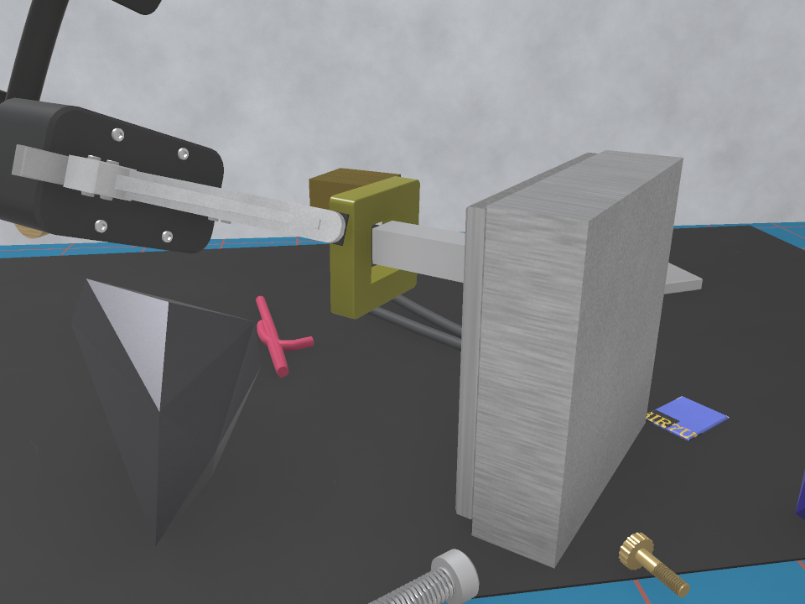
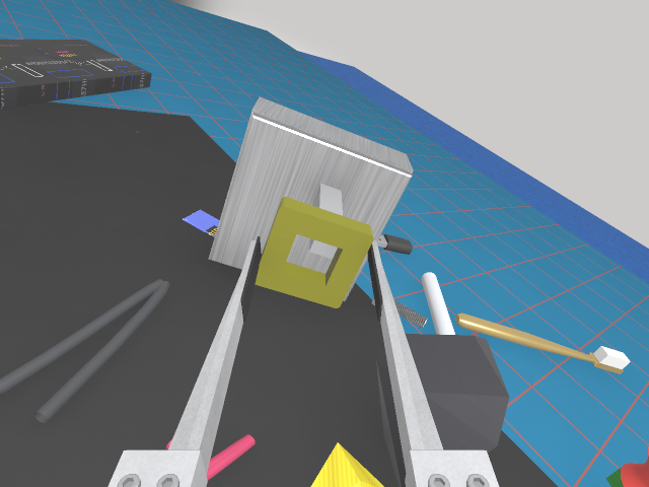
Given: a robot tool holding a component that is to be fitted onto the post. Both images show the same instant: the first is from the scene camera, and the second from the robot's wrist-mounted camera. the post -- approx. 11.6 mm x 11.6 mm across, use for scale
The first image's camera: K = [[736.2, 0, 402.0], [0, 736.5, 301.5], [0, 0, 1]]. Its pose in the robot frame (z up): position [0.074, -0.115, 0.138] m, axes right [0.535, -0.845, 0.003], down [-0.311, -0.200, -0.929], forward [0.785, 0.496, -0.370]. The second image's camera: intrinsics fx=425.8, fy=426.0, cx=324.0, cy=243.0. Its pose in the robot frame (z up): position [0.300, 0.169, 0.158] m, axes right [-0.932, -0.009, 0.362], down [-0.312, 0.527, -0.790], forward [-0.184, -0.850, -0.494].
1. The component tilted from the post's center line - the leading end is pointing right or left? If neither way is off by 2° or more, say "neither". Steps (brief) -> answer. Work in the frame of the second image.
Leading end at (312, 249)
10 mm back along its center line: (311, 262)
If it were straight, that would be at (311, 262)
The difference has a component of 0.2 px right
At about 2.44 px/mm, that's 0.2 / 2.44 = 0.1 mm
Its back end leans asin(0.1 / 10) = 1° that way, so its leading end points left
Answer: neither
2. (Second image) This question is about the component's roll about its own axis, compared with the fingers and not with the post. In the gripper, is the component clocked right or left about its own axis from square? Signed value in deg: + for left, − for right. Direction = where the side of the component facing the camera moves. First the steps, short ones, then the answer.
Across its leading end, its midline runs from (268, 235) to (354, 262)
Square in the fingers, that would run from (266, 249) to (358, 249)
So it's rolled about 21° right
Answer: -21
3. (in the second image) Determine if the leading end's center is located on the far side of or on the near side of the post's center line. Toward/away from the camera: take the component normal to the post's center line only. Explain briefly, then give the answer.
The second image: leading end at (312, 249), post at (326, 245)
The first image: leading end at (388, 247), post at (382, 241)
Let g be the gap along the axis, d the offset away from the second image's camera, and s the offset to the right in the second image
s ≈ -6.1 mm
In the second image it looks 1.9 mm out along the axis: 0.53 g + 0.85 d + 0.03 s = 1.9
In the first image it looks -2.2 mm out along the axis: 0.85 g - 0.01 d + 0.53 s = -2.2
Solving: g = 1.2 mm, d = 1.7 mm
Answer: Far side
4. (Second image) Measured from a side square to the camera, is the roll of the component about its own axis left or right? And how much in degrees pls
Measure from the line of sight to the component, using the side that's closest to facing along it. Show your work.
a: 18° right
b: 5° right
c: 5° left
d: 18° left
Across its leading end, its midline runs from (268, 235) to (354, 262)
Square to the camera, that would run from (266, 247) to (358, 251)
So it's rolled about 18° right
Answer: a
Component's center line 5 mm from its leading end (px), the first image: (375, 244)
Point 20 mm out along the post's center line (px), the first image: (333, 232)
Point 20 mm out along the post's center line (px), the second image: (326, 272)
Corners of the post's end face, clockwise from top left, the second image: (318, 230), (344, 238), (334, 259), (309, 251)
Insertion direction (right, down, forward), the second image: [0.01, -0.53, 0.85]
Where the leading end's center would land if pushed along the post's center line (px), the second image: (312, 247)
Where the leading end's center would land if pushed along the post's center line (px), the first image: (391, 248)
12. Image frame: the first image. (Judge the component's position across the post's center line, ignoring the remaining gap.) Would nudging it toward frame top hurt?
No
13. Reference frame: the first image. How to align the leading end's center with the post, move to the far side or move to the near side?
Near side
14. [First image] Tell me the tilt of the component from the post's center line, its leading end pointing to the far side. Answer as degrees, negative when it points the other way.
0
